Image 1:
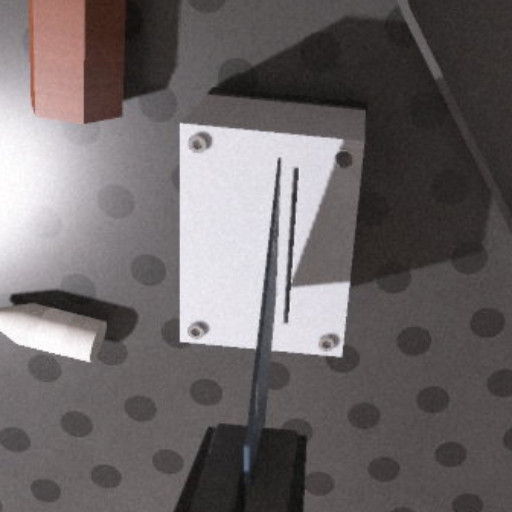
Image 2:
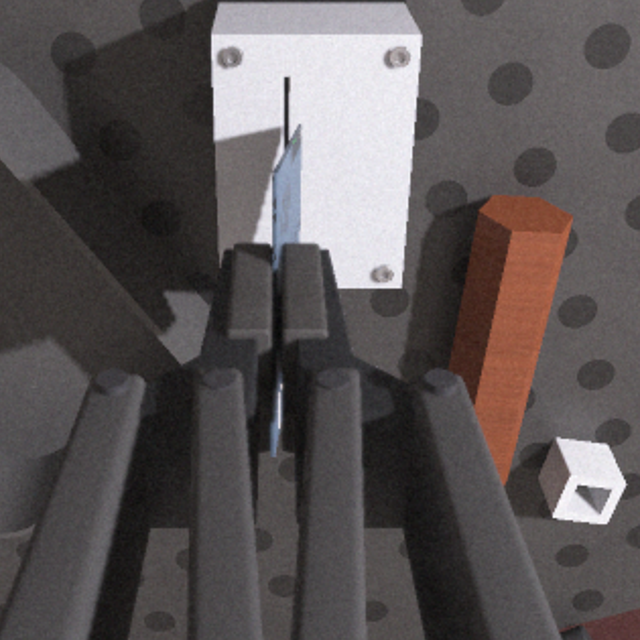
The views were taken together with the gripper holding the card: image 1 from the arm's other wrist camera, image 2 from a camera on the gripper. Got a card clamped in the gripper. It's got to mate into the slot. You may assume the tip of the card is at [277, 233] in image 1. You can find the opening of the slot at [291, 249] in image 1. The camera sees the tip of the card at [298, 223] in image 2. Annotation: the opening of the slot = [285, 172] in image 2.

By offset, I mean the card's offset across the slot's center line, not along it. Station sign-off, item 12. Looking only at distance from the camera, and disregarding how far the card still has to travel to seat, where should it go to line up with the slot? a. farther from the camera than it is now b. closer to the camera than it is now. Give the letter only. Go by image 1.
a

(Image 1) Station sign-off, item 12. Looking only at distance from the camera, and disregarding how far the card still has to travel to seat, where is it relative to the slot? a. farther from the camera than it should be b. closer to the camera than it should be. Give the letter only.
b

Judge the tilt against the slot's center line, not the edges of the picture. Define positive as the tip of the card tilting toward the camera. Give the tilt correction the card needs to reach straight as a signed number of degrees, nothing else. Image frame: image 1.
-13

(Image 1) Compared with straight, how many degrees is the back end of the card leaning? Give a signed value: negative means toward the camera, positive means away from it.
+13°

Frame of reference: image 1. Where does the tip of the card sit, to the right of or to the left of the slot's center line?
left

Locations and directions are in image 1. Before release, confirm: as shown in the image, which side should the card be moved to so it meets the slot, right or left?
Right

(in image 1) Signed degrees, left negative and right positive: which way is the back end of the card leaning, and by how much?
+7°

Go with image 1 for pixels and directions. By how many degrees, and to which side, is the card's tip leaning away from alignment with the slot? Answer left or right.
7 degrees, left

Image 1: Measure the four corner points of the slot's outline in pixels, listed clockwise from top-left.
[294, 170], [298, 171], [288, 320], [284, 320]

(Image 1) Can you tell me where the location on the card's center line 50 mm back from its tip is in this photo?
[263, 373]

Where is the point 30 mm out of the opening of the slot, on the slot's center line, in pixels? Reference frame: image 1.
[278, 299]

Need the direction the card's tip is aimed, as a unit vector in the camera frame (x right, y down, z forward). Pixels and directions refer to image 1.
[-0.03, -0.59, 0.81]

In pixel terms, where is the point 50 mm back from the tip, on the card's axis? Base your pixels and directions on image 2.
[286, 270]

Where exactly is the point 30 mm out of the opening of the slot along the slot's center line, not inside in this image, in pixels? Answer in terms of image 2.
[286, 220]

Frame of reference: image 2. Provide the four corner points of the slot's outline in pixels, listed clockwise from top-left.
[283, 80], [288, 80], [287, 255], [282, 255]

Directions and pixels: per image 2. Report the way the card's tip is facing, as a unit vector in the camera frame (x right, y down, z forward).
[0.08, -0.26, 0.96]

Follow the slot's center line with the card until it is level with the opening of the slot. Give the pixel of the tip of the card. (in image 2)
[297, 206]

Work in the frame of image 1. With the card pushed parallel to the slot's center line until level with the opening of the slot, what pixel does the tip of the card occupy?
[281, 218]
